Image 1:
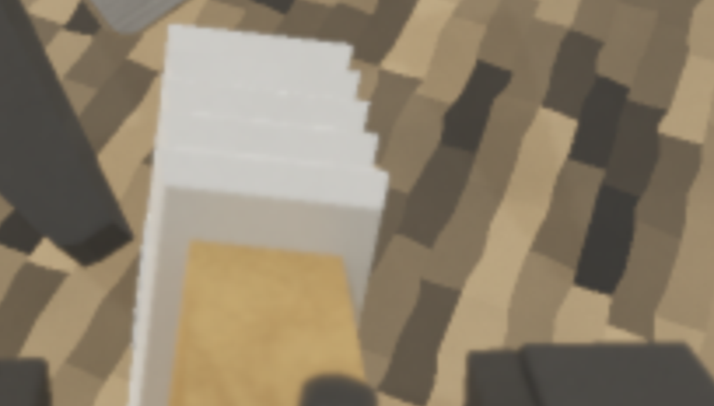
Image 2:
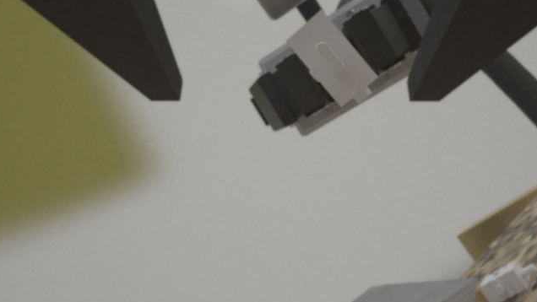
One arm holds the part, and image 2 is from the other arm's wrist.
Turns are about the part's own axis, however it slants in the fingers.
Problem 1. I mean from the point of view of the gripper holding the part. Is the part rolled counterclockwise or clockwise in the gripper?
clockwise
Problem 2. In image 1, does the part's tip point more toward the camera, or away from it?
away
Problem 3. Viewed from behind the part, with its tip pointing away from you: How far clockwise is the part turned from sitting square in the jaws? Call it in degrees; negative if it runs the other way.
+9
